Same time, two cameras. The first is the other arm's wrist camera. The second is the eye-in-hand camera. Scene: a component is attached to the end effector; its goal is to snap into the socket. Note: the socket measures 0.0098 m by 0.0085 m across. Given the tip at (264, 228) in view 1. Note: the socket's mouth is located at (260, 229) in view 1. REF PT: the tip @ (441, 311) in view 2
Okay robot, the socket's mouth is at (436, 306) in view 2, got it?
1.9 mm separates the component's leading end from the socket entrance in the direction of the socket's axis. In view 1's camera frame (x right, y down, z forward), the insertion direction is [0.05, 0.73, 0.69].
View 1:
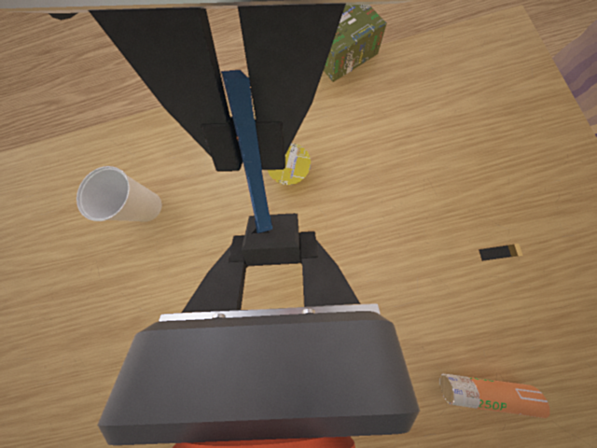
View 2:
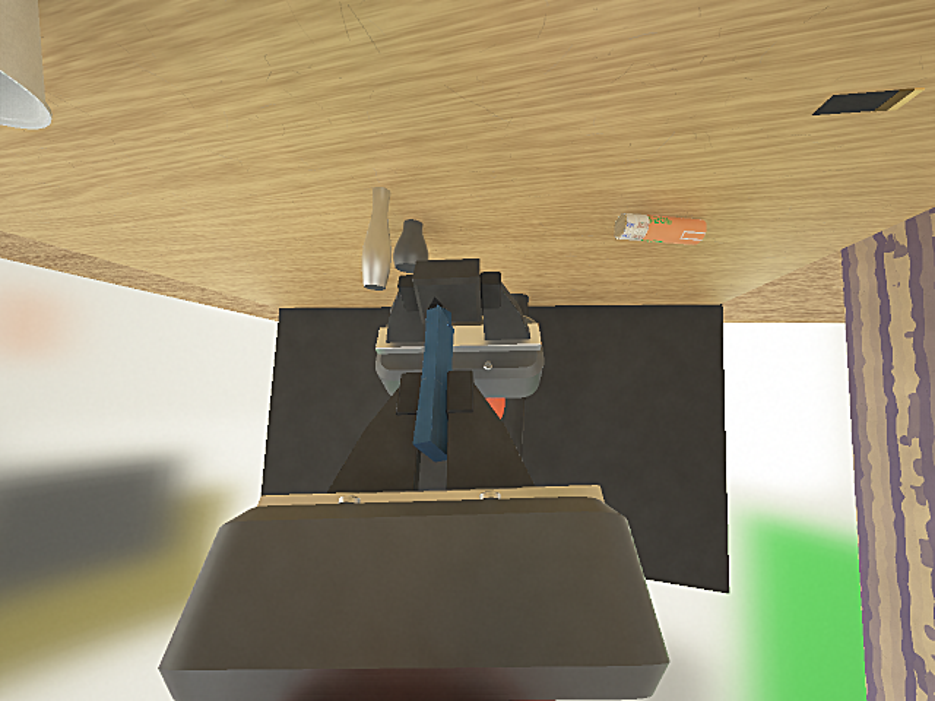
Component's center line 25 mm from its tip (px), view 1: (256, 188)
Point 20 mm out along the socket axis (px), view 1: (253, 198)
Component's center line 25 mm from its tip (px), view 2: (438, 354)
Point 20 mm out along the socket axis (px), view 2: (432, 338)
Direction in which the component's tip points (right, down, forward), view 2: [-0.01, -0.76, 0.65]
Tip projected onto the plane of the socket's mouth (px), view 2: (441, 308)
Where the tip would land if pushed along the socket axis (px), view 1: (264, 230)
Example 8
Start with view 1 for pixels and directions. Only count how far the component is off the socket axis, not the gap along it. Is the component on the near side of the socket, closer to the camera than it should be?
Yes
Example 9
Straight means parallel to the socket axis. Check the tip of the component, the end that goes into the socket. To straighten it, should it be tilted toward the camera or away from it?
Toward the camera
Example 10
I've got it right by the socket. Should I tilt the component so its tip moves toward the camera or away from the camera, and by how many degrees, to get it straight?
Tip toward the camera, 1.8°
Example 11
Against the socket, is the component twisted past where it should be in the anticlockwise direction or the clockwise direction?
anticlockwise
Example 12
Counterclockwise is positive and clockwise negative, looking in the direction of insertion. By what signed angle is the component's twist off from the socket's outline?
+18.9°
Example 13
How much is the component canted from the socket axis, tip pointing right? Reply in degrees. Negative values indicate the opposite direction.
-1.4
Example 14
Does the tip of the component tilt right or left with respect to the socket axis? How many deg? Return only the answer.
1.4 degrees left
